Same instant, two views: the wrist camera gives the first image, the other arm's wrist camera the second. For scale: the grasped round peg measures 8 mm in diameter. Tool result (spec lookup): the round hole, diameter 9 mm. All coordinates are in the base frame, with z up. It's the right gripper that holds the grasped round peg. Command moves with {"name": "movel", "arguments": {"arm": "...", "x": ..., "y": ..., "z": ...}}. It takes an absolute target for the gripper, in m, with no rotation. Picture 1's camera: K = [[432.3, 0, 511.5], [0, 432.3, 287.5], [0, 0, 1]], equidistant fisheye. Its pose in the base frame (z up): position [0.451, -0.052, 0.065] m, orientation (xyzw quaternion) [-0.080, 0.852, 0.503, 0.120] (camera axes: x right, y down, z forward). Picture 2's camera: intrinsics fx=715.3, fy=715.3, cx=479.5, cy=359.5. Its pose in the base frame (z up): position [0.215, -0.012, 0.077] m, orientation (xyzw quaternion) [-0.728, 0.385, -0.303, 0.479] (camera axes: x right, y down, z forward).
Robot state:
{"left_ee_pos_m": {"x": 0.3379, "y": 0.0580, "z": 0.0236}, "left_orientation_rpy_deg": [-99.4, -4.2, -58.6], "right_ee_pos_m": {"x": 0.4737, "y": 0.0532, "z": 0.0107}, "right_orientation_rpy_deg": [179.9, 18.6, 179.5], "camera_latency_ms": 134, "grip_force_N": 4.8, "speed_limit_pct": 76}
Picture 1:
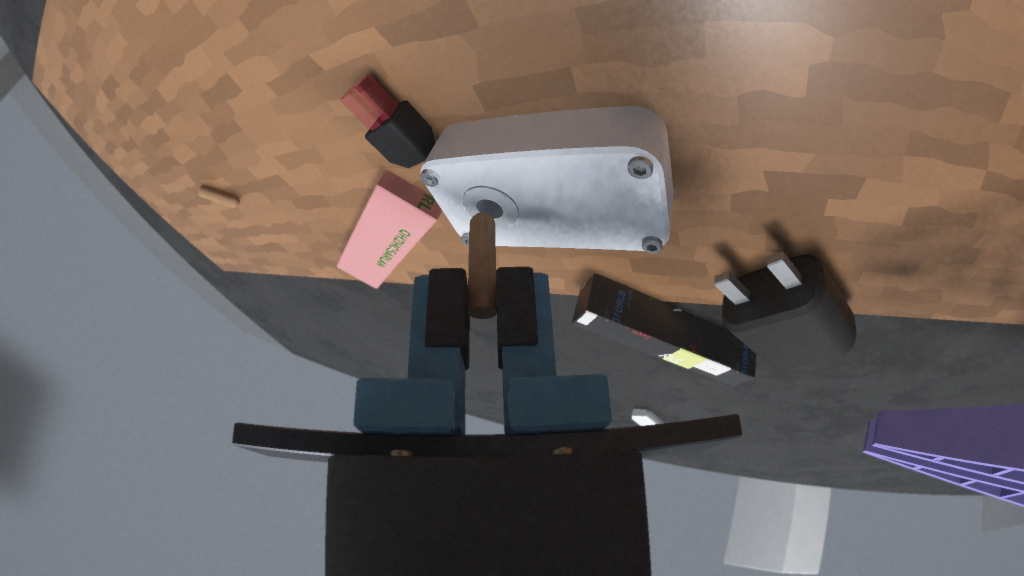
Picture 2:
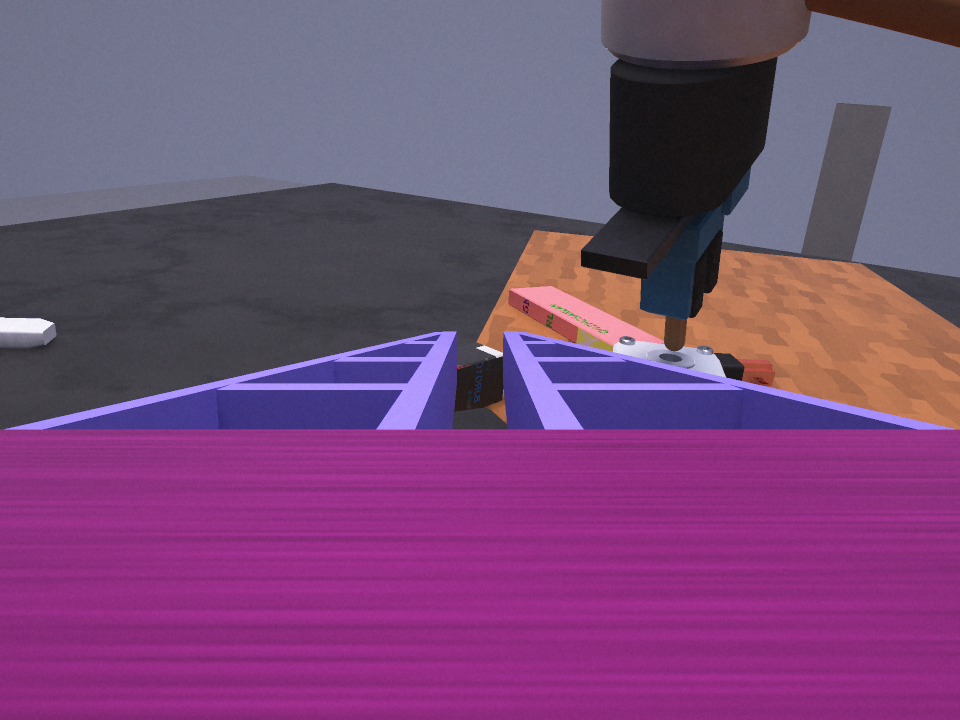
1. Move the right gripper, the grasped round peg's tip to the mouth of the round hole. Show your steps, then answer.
Now at {"x": 0.4737, "y": 0.0532, "z": 0.0107}
Move by {"x": -0.0013, "y": 0.0003, "z": -0.0033}
x: 0.4737 - 0.0013 = 0.4724
y: 0.0532 + 0.0003 = 0.0535
z: 0.0107 - 0.0033 = 0.0074
=> {"name": "movel", "arguments": {"arm": "right", "x": 0.4724, "y": 0.0535, "z": 0.0074}}
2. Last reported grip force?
4.8 N
